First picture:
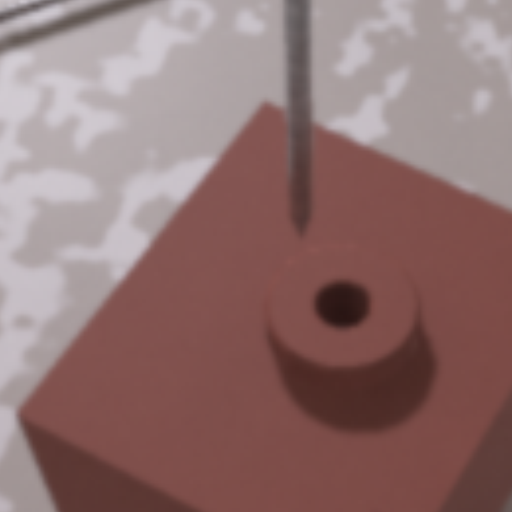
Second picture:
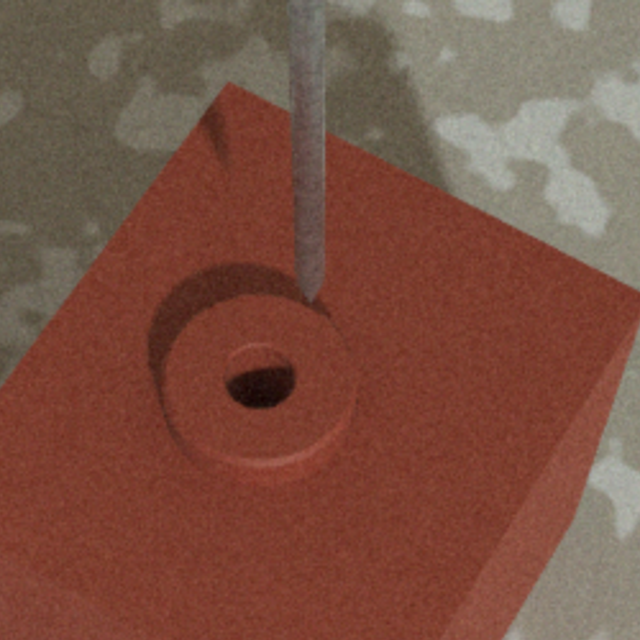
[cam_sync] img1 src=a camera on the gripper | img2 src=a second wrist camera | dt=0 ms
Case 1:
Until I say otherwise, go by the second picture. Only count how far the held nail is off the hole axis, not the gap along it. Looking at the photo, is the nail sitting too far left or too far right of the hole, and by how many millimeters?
Too far right, 3.4 mm

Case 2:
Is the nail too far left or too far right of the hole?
right

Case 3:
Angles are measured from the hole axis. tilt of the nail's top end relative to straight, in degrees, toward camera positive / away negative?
+2°
